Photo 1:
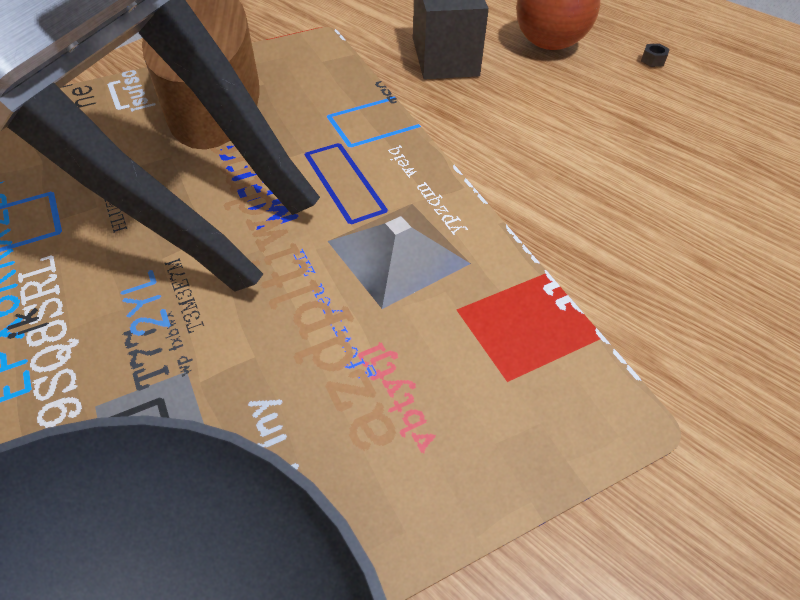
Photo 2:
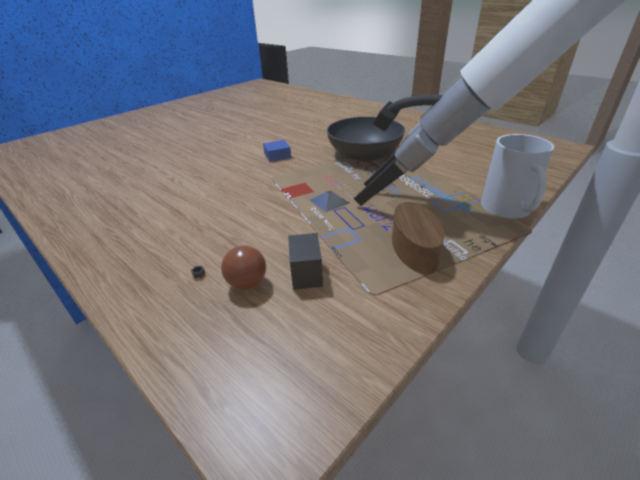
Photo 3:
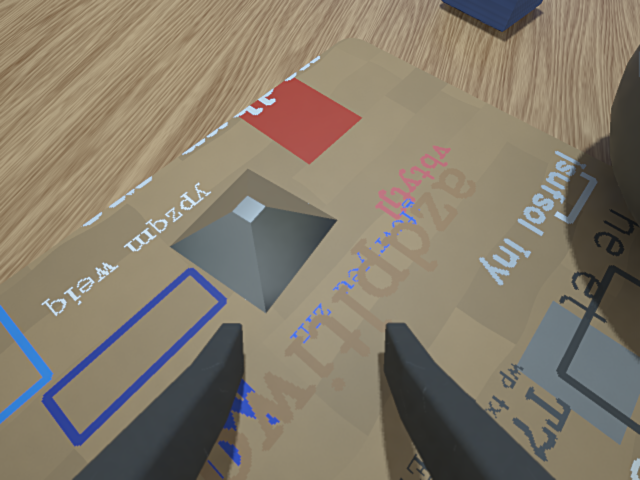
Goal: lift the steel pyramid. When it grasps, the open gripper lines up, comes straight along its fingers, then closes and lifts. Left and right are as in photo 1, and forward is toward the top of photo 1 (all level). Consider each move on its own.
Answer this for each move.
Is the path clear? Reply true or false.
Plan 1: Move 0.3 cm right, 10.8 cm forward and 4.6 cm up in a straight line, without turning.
true
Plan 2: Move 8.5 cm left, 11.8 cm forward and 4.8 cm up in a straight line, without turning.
false
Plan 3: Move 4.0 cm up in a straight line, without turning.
true
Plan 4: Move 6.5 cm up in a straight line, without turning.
true
